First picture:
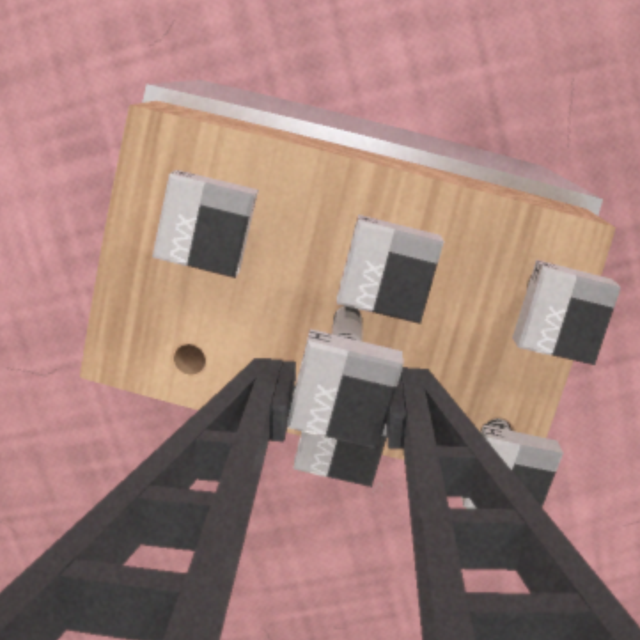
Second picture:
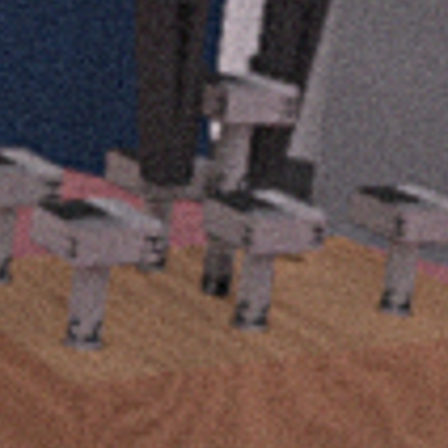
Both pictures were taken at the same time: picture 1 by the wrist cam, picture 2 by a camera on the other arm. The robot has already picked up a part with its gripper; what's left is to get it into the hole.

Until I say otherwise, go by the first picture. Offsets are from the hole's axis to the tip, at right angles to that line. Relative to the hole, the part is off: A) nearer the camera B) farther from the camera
A
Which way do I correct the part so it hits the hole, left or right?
left
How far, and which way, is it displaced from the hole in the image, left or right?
23.1 mm right
